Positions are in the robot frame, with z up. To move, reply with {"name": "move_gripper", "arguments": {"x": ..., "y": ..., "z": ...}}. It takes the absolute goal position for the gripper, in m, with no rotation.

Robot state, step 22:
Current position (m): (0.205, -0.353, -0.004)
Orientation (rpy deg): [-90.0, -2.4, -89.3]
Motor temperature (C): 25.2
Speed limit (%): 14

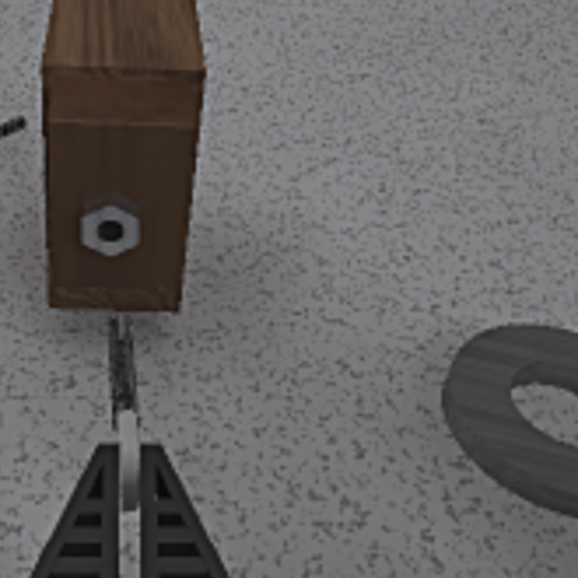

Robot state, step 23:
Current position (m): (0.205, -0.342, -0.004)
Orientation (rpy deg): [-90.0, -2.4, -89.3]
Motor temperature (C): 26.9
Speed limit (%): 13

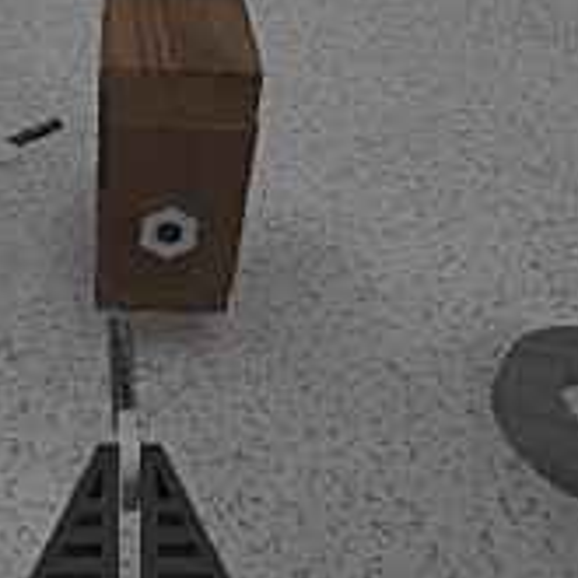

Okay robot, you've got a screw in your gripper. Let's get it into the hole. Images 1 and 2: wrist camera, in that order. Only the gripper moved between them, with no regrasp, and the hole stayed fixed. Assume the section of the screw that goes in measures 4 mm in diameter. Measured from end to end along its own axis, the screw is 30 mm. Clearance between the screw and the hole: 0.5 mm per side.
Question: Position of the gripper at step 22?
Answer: (0.205, -0.353, -0.004)

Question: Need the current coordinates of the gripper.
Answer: (0.205, -0.342, -0.004)

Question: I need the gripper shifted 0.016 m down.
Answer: {"name": "move_gripper", "arguments": {"x": 0.205, "y": -0.342, "z": -0.020}}
